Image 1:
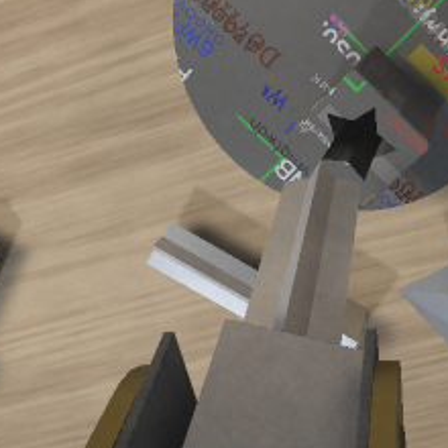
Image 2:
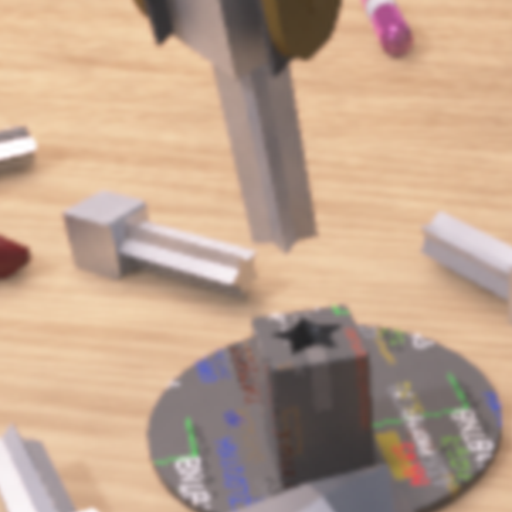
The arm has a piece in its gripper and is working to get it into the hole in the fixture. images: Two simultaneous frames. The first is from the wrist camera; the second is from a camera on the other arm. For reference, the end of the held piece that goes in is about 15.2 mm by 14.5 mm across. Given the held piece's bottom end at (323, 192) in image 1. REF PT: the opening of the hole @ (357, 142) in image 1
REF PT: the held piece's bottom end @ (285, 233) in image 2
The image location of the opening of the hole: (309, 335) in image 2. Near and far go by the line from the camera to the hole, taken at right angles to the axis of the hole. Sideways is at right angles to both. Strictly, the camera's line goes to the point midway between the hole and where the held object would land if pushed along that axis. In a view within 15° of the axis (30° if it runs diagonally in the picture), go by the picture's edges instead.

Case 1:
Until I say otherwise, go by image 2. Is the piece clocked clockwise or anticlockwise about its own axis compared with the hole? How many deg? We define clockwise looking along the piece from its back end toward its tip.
Anticlockwise, 25 degrees
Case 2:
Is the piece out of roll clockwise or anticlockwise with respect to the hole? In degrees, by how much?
Anticlockwise, 25 degrees
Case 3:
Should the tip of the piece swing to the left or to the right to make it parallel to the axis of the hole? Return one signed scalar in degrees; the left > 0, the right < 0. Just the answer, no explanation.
+4
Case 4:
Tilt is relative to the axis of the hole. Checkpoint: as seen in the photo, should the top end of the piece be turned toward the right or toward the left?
right
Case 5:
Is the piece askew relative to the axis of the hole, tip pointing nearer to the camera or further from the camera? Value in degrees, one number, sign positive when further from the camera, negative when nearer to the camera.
+14
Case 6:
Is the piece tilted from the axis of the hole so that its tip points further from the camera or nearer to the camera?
Further
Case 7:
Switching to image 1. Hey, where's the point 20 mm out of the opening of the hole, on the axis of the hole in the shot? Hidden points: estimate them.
(341, 169)
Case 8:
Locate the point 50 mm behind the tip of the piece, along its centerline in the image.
(282, 394)
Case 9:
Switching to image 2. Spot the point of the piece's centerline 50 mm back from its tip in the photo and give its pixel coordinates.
(244, 27)
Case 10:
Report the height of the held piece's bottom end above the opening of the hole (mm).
28 mm
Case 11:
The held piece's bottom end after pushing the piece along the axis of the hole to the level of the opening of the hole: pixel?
(295, 337)
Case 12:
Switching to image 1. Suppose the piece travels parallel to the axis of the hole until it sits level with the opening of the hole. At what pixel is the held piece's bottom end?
(347, 152)
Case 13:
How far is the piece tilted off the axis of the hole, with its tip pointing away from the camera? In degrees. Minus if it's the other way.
-9
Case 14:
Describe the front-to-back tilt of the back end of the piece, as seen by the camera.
Leaning away from the camera
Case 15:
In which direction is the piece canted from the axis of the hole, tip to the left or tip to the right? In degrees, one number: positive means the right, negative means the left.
-11
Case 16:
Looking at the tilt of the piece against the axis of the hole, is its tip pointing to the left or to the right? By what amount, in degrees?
Left, 11 degrees
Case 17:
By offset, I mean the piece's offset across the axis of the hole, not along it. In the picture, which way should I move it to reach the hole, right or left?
right
